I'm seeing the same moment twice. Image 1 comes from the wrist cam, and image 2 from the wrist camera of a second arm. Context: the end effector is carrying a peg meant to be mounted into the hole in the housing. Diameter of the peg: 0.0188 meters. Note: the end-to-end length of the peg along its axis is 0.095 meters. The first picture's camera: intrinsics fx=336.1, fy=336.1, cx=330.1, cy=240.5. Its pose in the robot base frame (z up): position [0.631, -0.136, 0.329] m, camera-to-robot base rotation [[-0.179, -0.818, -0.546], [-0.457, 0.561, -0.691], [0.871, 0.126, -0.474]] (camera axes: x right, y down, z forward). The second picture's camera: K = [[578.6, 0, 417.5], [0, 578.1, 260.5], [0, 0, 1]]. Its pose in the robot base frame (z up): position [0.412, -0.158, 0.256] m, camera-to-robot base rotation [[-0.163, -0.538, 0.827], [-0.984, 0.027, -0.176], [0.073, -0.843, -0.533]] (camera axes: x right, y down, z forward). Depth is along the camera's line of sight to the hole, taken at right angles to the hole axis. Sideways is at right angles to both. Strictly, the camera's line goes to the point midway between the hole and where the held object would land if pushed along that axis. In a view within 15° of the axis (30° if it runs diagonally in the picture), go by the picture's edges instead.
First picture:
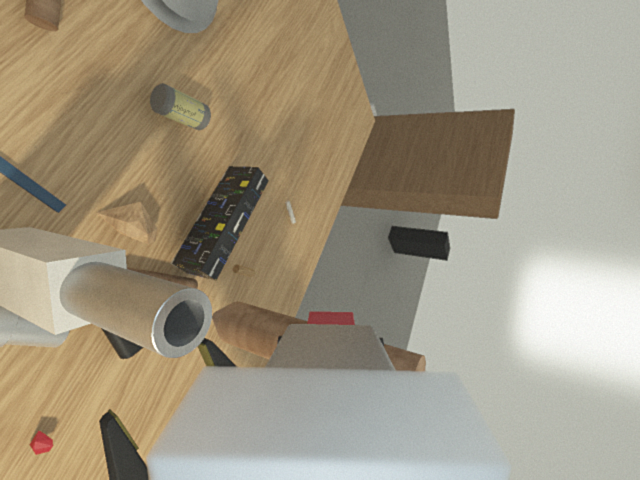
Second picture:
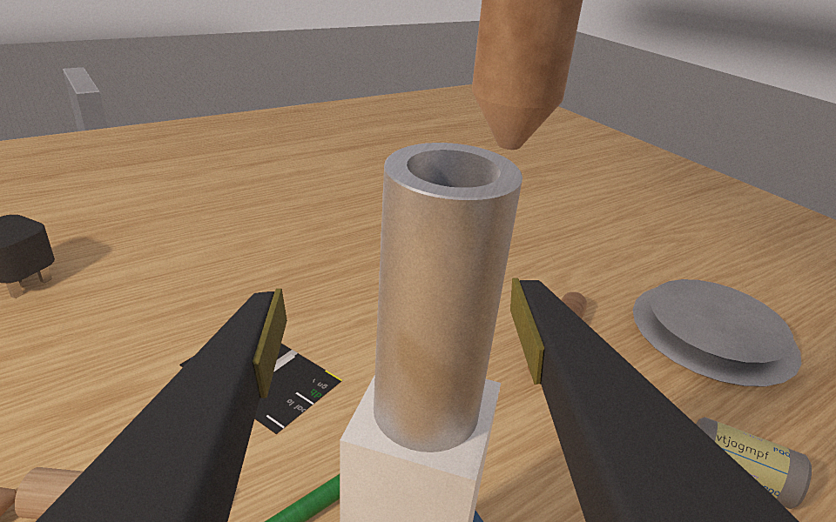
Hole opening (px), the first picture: (185, 323)
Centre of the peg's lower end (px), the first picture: (216, 316)
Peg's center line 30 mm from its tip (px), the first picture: (265, 332)
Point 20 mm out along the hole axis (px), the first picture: (216, 334)
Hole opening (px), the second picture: (453, 167)
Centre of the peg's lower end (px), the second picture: (509, 145)
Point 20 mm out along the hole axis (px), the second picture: (463, 78)
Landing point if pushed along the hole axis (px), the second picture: (504, 175)
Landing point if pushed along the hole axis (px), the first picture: (205, 312)

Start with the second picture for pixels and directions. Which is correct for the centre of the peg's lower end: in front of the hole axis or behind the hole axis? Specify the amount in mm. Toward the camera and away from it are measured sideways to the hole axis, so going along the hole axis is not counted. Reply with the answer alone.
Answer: In front, 1 mm

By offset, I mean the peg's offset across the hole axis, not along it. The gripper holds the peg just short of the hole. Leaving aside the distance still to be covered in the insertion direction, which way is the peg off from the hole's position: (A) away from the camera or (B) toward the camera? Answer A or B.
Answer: B

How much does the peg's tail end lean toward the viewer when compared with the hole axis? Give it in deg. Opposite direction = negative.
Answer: 0

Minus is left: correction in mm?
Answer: -11 mm

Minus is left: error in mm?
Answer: 11 mm

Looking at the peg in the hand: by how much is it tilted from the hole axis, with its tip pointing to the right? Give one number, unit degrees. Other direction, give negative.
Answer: 1
